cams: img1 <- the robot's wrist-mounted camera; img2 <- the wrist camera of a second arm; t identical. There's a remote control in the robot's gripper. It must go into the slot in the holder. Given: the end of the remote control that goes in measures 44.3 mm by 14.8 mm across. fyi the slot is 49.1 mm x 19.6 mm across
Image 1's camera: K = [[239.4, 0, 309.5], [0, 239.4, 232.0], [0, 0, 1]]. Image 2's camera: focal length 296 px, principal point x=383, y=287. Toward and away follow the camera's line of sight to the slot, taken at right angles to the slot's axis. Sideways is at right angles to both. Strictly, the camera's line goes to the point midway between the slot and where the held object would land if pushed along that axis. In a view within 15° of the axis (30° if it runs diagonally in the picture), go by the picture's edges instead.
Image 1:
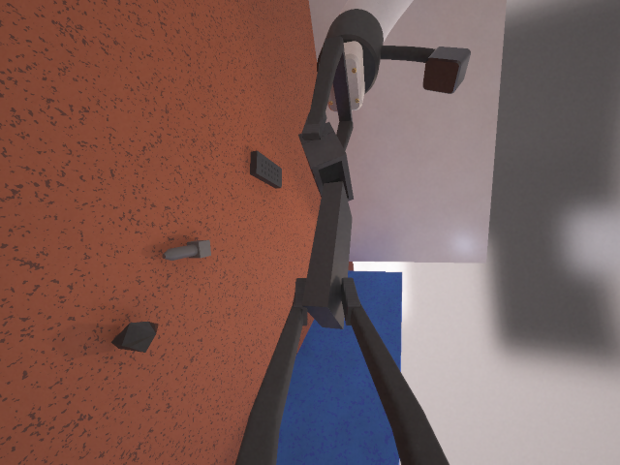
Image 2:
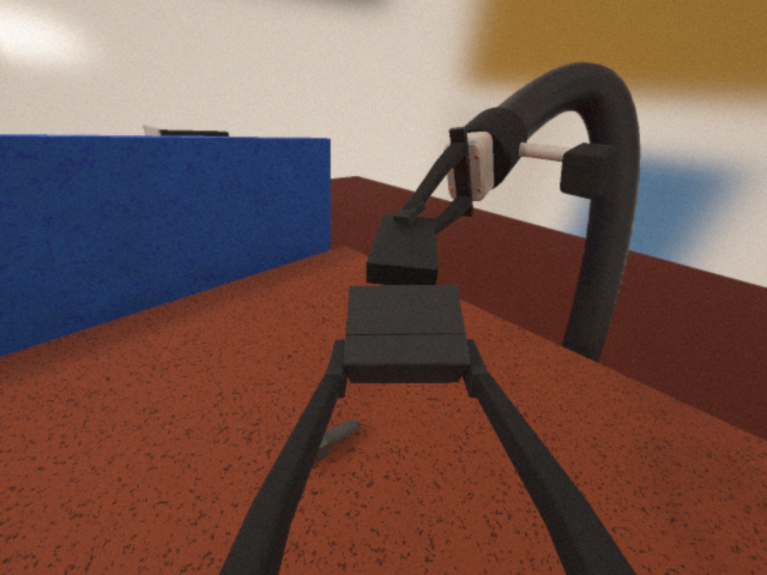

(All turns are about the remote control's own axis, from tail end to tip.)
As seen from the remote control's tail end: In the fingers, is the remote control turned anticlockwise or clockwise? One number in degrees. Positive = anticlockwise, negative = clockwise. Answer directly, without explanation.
17.0
